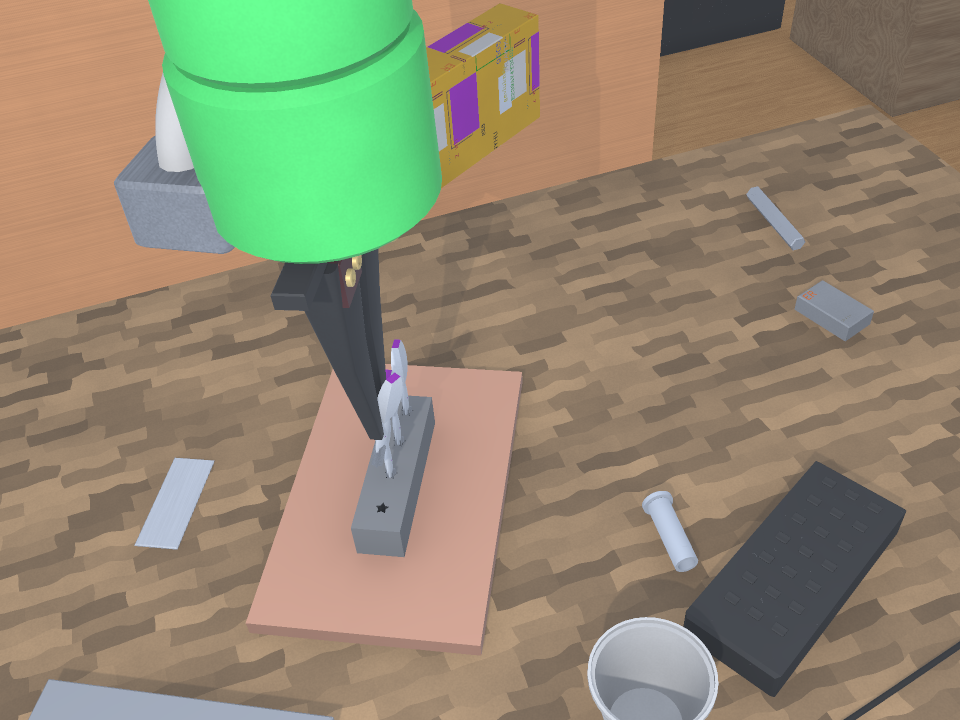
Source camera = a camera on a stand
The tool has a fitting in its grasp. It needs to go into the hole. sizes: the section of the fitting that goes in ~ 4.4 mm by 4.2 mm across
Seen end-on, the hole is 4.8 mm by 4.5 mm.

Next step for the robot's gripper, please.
Tilt the fitting's tail end 13° to the left and 5° away from the viewer, pivoting on its leading end. Twist it 27° anticlockwise, as seen from its tail end. Move the fitting 1.4 mm to the left and 4.3 mm toward the viewer. Then slide it straight in.
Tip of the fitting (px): (376, 463)
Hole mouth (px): (382, 508)
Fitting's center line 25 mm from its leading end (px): (384, 423)
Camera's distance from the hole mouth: 40.2 cm
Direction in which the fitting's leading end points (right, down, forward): [-0.19, 0.67, 0.72]
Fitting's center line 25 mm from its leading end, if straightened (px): (368, 420)
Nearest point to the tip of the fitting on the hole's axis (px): (374, 473)
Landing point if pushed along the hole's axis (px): (383, 499)
